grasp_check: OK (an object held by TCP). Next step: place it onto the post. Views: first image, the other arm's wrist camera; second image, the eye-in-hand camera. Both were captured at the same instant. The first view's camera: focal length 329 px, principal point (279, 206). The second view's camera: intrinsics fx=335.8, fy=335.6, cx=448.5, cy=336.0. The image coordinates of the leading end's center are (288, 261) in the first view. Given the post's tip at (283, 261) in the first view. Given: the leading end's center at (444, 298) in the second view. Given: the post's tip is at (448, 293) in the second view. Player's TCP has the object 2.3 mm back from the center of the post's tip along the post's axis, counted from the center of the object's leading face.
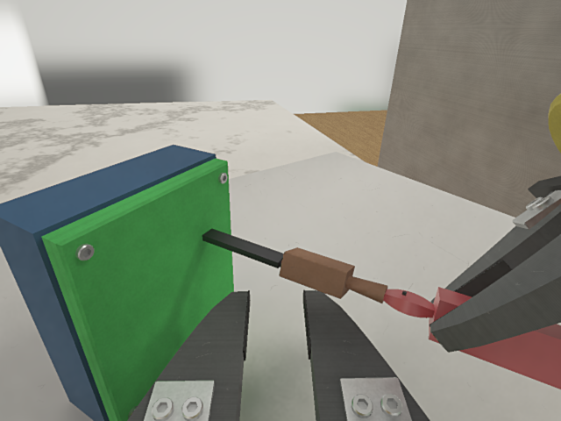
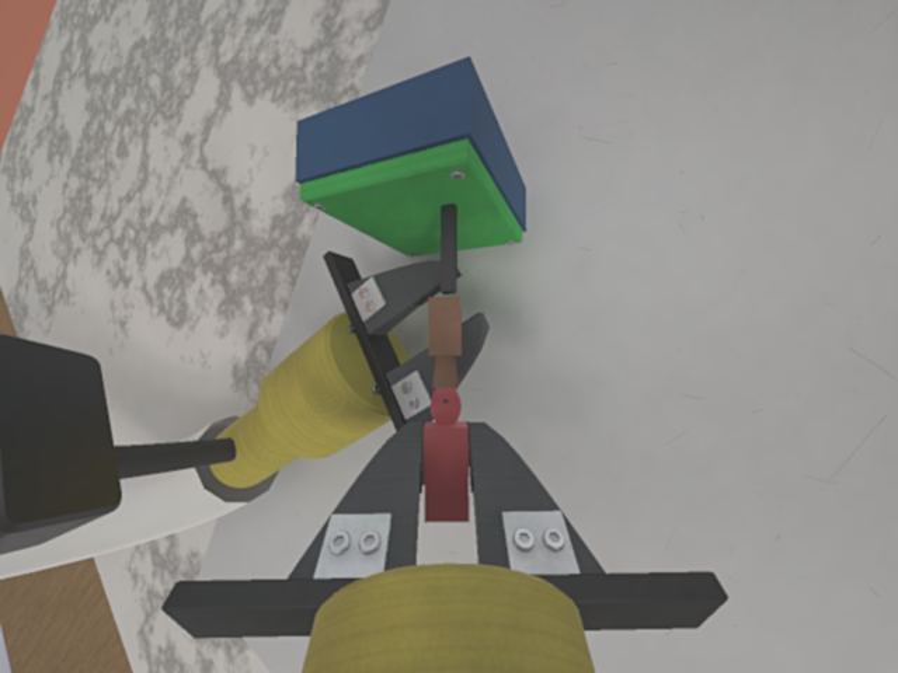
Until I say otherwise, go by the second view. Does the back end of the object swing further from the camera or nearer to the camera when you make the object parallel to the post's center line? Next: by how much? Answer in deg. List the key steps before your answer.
If it were straight, the object would be seen about 81° from end-on
It's seen about 80° from end-on
Its back end leans 81 - 80 = 1° nearer to the camera, so its leading end points further from the camera
Answer: 1° further
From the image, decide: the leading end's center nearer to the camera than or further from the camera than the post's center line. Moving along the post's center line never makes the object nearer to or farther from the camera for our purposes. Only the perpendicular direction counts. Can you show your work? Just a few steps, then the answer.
The second view: leading end at (444, 298), post at (448, 293)
The first view: leading end at (288, 261), post at (283, 261)
Let g be the gap along the axis, d the offset away from the second view's camera, and s the offset to the right in the second view
s ≈ -1.5 mm
In the second view it looks 2.0 mm out along the axis: 0.98 g + 0.18 d = 2.0
In the first view it looks -0.8 mm across the axis (down is positive): 0.96 d - 0.28 s = -0.8
Solving: g = 2.3 mm, d = -1.3 mm
Answer: nearer
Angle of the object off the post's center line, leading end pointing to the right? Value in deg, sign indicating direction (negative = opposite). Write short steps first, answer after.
Leading end at (444, 298)
50 mm back along its center line: (446, 427)
If it were straight, that would be at (444, 427)
The difference has a component of 2.0 px to the right
At about 2.59 px/mm, that's 2.0 / 2.59 = 0.8 mm
Its back end leans asin(0.8 / 50) = 1° that way, so its leading end points to the left
Answer: -1
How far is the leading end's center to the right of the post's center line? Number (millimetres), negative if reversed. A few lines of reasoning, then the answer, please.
Leading end at (444, 298), post at (448, 293)
Gap along the axis ≈ 2.3 mm
Pushed straight on, it lands at (444, 293)
Its miss has a component of 3.8 px to the left
Scale that way ≈ 2.52 px/mm
Offset = 3.8 / 2.52 = 1.5 mm
Answer: -1.5
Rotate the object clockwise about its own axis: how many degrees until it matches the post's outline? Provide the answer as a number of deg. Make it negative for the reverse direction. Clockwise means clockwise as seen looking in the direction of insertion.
-24
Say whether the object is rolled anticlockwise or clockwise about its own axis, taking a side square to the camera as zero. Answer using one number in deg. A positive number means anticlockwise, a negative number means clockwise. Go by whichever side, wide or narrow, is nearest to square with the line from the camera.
0
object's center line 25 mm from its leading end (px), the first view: (356, 284)
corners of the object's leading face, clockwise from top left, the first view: (283, 251), (297, 246), (291, 270), (278, 276)
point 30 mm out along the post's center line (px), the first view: (363, 290)
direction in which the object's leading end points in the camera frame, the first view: [-0.88, -0.24, 0.40]
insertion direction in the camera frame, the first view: [-0.88, -0.25, 0.41]
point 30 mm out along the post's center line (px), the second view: (448, 369)
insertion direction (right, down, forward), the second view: [0.00, -1.00, 0.05]
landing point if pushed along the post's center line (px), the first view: (282, 259)
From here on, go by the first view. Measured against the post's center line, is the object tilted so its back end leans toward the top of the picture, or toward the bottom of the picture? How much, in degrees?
1° up
